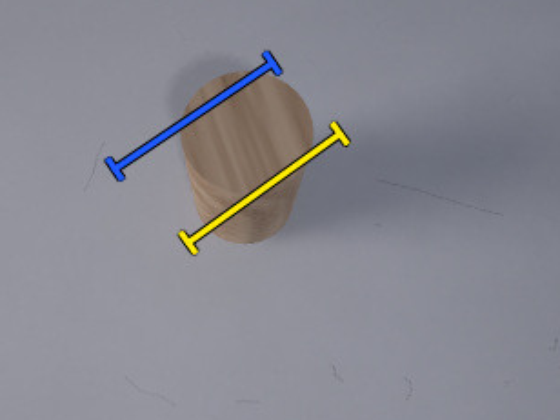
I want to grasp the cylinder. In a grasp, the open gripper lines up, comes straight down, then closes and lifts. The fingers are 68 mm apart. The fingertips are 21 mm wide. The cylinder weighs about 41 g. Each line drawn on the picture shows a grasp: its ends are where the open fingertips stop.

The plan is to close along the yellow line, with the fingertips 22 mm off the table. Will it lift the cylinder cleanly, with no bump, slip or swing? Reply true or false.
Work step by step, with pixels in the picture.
Open fingertips: [188, 242] and [339, 133]
Way in: clear.
The fingers overlap it by 34 mm from their tips.
Width at the pads: 38 mm
Once gripped, the pads press on it head-on.
Weight: about 41 g
Center of mass: [245, 168], 9 mm horizontally from the middle of where it's gripped
The pads can hold that.
Answer: true
